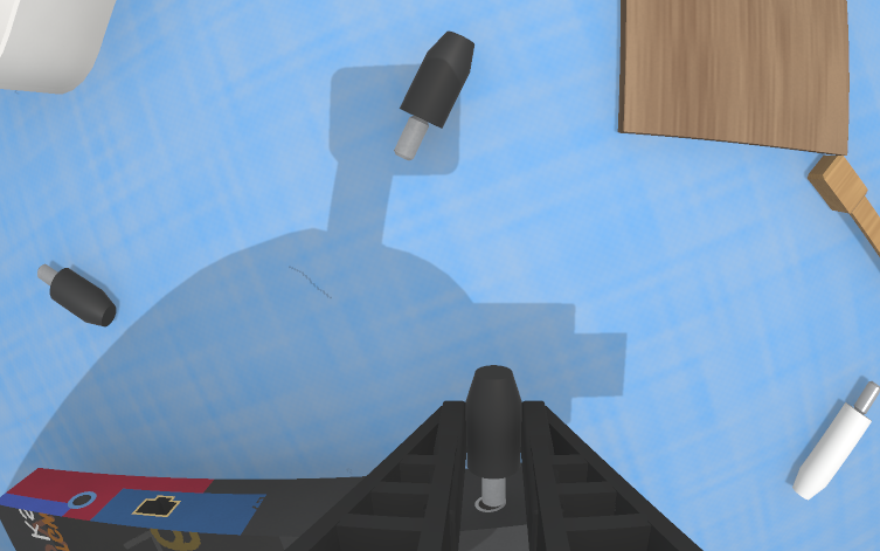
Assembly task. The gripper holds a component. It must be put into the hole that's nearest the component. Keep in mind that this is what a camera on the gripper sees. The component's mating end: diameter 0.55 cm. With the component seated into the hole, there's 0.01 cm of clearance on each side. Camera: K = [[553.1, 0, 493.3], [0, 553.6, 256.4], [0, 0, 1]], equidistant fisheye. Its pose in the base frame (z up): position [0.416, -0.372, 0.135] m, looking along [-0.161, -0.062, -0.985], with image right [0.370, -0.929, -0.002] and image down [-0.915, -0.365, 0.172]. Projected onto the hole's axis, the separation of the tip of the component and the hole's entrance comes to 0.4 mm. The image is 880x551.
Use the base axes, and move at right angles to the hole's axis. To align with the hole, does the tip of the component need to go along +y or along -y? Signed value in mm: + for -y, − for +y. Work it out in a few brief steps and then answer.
Move right ≈ -0.8 mm, along [0.49, -0.87, -0.10]
Move farther from the camera ≈ 0.5 mm, along [-0.05, 0.09, -1.00]
y: -0.8 × -0.87 + 0.5 × 0.09 = 0.7 mm
Answer: -0.7
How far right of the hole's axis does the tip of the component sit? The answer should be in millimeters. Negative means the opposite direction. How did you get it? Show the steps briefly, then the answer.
Tip at x=493, y=502, hole at x=490, y=503
Gap along the axis ≈ 0.4 mm
Pushed straight in, it lands at x=493, y=503
Its miss has a component of 3.2 px right
Scale that way ≈ 4.23 px/mm
Offset = 3.2 / 4.23 = 0.8 mm
Answer: +0.8
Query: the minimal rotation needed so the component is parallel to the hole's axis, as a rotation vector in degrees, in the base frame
[-1, 1, 8]
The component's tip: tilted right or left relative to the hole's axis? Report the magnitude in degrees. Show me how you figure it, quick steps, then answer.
Tip at x=493, y=502
30 mm back along its center line: x=493, y=389
If it were straight, that would be at x=475, y=389
The difference has a component of 18.0 px right
At about 4.66 px/mm, that's 18.0 / 4.66 = 3.9 mm
Its tail end leans asin(3.9 / 30) = 7° that way, so its tip points left
Answer: left, 7 degrees
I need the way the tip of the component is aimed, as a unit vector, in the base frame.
[-0.93, -0.37, -0.03]
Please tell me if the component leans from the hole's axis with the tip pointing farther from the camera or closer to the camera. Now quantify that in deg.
farther, 2 degrees
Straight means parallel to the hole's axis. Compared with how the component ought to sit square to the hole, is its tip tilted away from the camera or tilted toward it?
Away from the camera
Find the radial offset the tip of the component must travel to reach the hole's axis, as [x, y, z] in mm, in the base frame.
[-0.4, 0.7, -0.4]
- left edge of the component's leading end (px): x=485, y=502
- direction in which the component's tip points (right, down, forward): [0.00, 0.98, 0.20]
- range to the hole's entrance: 13.5 cm
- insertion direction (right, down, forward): [0.13, 0.98, 0.17]
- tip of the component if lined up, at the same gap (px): x=490, y=501
